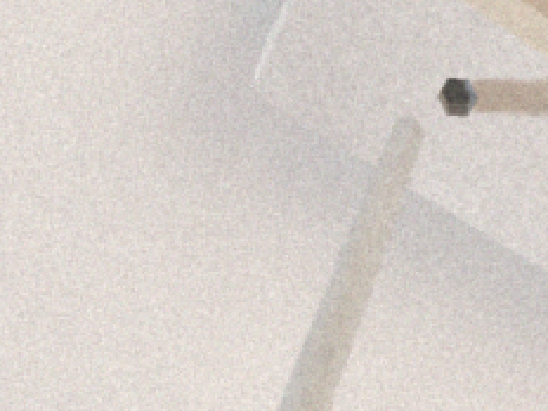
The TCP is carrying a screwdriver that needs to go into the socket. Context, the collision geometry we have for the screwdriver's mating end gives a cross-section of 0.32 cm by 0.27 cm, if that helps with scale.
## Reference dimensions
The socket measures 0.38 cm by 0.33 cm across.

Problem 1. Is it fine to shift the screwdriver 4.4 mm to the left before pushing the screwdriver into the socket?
No. That move goes the wrong way. Tilt the screwdriver's back end 6.5 deg to the right, pivoting on its tip. Turn it 5.3 deg clockwise, as seen from its back end. Shift the screwdriver 4.4 mm to the right. Then push it straight in.
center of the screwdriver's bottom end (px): (407, 132)
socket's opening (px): (457, 97)
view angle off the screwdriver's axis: 20.9 deg
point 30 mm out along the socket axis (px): (459, 223)
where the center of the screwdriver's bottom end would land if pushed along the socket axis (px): (409, 95)
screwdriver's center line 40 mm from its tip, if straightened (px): (395, 334)
